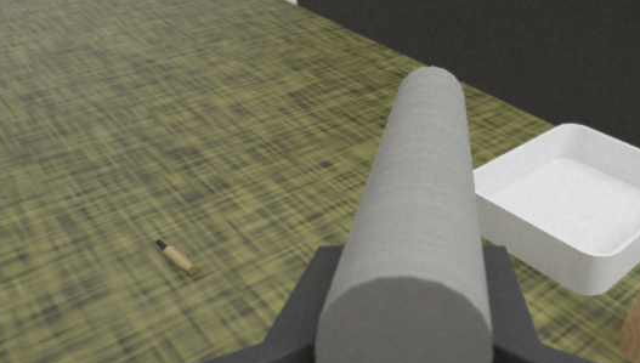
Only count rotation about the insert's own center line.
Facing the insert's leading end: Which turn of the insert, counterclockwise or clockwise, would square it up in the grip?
Clockwise

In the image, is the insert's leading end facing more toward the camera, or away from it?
Away

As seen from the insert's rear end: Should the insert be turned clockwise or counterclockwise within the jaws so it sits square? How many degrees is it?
Counterclockwise, 5°

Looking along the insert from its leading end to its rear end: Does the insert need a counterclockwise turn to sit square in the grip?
No
